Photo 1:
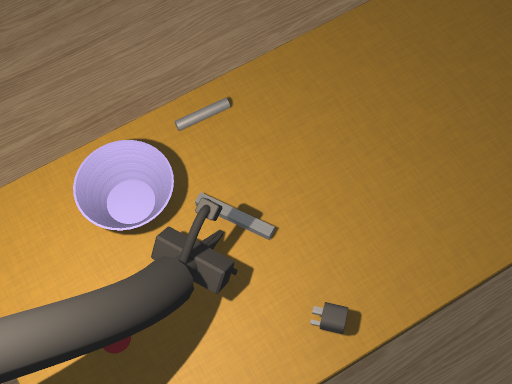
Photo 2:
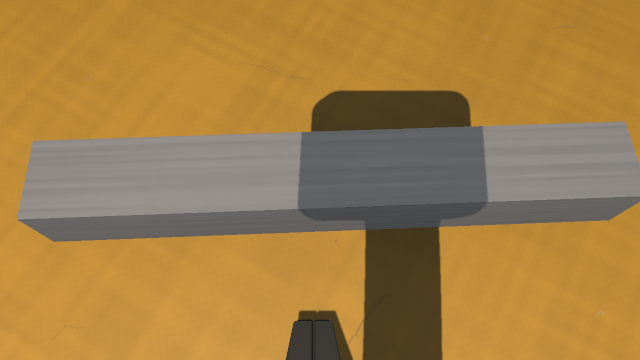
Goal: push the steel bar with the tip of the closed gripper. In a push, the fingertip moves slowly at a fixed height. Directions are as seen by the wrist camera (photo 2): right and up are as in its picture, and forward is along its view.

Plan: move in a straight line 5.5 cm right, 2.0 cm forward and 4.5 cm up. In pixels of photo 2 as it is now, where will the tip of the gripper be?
[524, 134]

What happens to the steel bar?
It slides, and turns counterclockwise by about 15° (seen from above).
